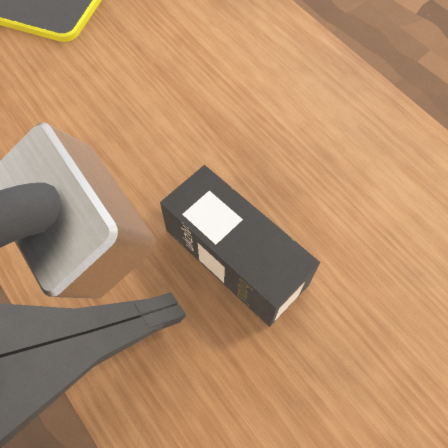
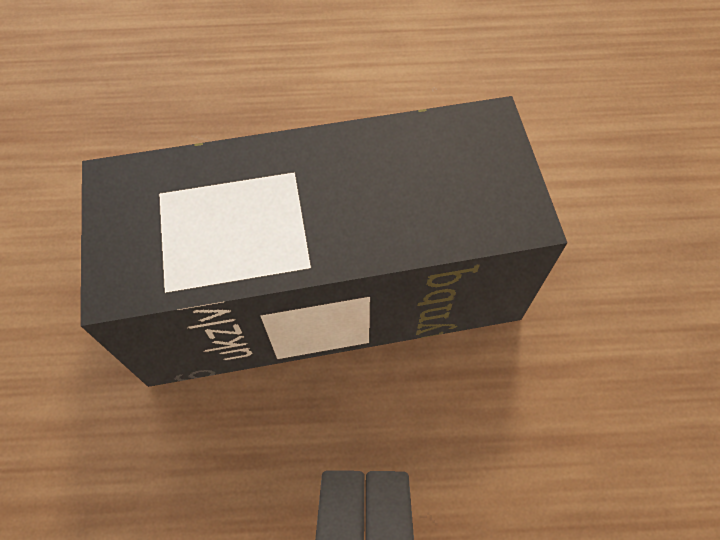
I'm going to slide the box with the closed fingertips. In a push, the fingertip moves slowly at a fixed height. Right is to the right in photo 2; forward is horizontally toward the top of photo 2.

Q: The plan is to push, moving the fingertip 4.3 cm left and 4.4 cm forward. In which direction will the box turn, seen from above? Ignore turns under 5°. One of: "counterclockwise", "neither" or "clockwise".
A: clockwise

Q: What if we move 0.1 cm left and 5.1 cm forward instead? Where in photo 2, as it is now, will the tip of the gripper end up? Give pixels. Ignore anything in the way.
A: (361, 255)

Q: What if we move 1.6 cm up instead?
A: (363, 474)

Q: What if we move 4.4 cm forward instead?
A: (364, 284)
